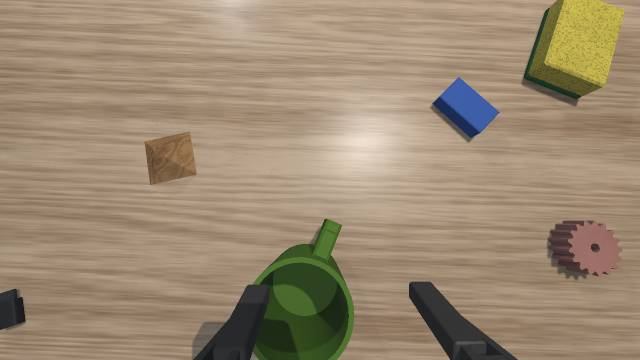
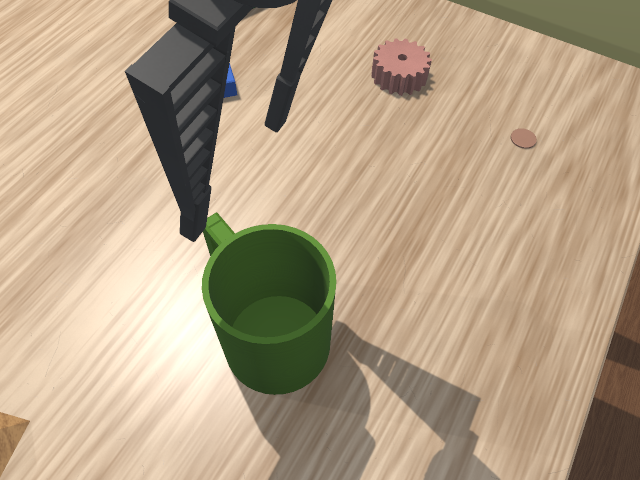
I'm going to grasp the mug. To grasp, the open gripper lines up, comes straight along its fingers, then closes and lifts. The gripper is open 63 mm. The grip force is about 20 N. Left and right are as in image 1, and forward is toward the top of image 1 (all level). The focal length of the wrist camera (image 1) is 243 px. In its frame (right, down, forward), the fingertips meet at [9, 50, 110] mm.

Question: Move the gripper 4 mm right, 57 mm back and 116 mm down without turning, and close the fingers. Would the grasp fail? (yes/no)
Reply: yes

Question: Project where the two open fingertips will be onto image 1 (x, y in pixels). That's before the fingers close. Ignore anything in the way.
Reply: [297, 321] and [368, 320]
